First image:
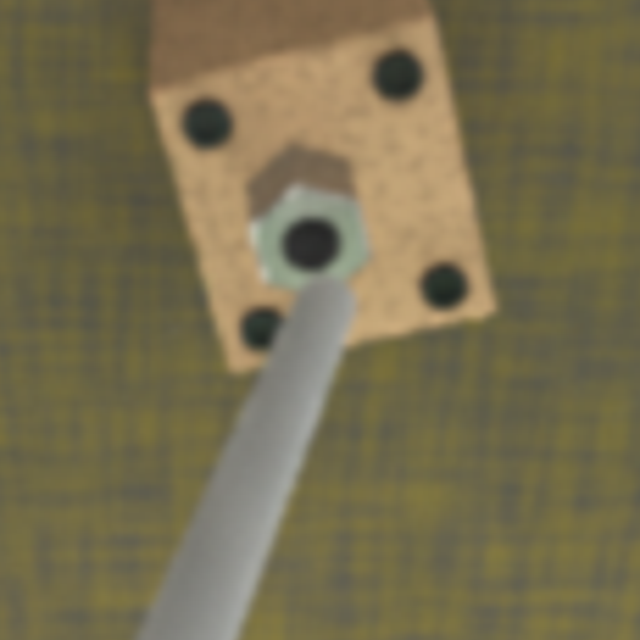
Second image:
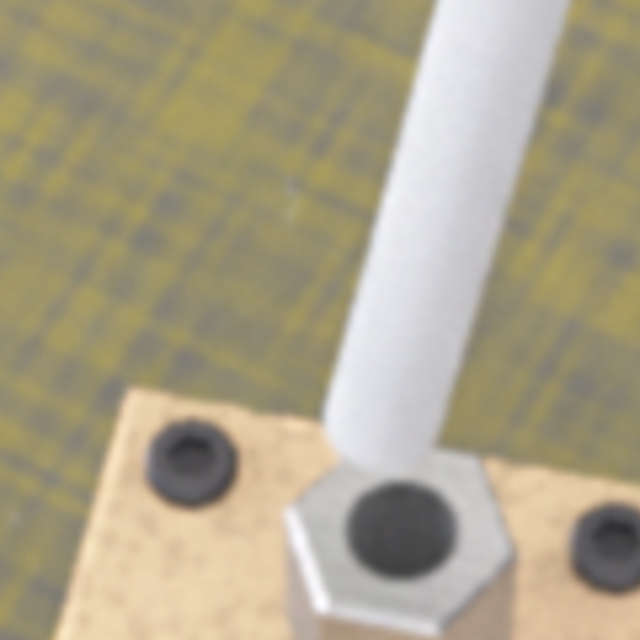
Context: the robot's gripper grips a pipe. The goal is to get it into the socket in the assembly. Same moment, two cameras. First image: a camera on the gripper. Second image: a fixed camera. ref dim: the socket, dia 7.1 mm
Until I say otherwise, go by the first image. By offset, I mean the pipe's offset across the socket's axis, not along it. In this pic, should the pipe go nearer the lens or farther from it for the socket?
Nearer
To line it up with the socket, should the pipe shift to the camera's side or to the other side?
the camera's side
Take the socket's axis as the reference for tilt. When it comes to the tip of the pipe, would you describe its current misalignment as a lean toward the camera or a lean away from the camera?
Away
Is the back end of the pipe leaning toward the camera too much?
Yes
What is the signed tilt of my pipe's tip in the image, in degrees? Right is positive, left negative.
11.8°
